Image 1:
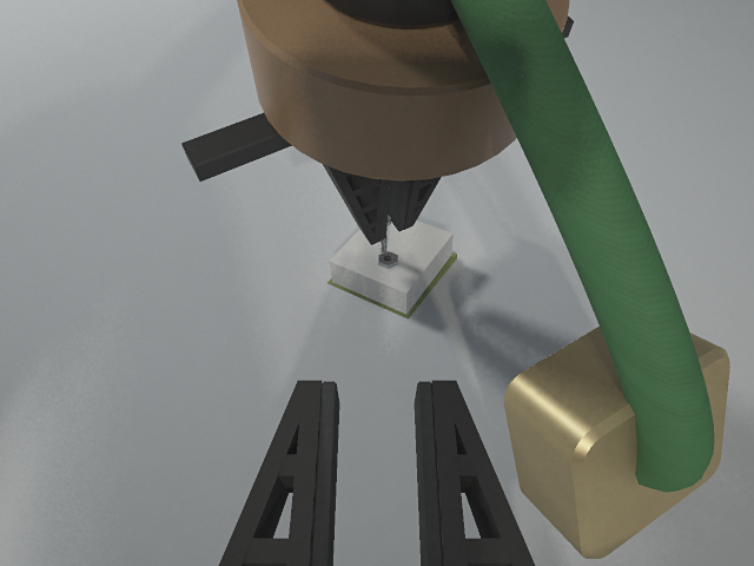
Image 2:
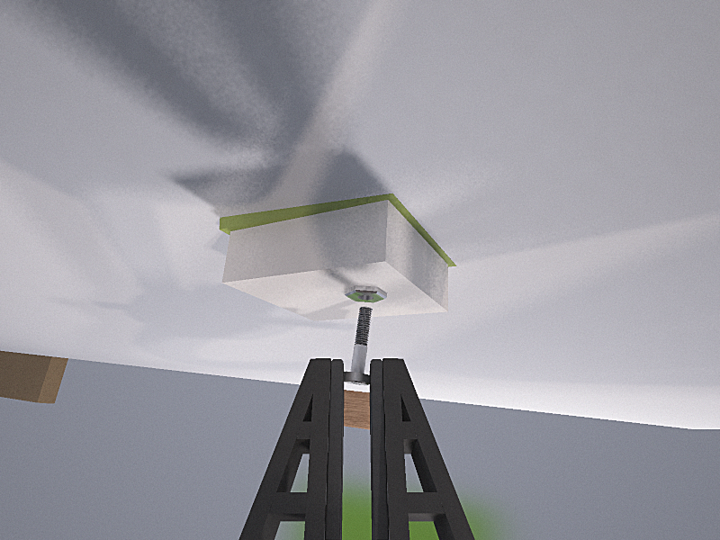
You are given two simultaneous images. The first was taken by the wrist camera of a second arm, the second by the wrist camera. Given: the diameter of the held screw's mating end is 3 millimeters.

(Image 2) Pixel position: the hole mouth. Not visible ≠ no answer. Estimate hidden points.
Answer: (365, 297)

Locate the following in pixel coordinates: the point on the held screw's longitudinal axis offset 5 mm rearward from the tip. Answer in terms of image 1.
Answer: (383, 241)

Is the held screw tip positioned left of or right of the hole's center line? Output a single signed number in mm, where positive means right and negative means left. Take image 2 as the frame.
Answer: 0.3

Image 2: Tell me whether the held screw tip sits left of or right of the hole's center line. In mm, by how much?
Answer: right, 0.3 mm

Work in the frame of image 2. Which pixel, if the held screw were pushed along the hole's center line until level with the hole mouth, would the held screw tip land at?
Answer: (366, 301)

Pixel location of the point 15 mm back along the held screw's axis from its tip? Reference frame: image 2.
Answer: (356, 377)

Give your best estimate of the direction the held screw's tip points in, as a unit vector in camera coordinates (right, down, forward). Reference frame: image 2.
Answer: [0.14, -0.94, 0.31]

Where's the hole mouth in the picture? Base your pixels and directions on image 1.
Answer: (387, 258)

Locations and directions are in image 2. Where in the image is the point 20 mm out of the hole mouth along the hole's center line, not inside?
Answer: (359, 394)

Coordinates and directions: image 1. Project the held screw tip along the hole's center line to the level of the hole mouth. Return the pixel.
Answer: (383, 253)

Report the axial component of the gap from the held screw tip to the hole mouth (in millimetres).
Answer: 1.4 mm

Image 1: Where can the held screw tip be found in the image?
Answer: (382, 251)

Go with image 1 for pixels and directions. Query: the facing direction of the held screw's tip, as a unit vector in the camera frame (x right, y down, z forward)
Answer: [-0.01, 0.72, 0.69]

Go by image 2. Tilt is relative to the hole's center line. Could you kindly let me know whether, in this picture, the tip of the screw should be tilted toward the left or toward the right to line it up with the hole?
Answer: The tip should be tilted toward the left.

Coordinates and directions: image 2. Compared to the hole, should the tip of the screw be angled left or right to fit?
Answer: Left.

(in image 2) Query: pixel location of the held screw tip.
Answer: (366, 308)

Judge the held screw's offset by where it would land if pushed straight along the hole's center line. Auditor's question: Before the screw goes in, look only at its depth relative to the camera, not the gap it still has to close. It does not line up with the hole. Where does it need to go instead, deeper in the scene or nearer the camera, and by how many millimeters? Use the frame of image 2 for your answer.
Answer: Nearer the camera, 3.3 mm

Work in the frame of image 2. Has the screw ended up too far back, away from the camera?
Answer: Yes
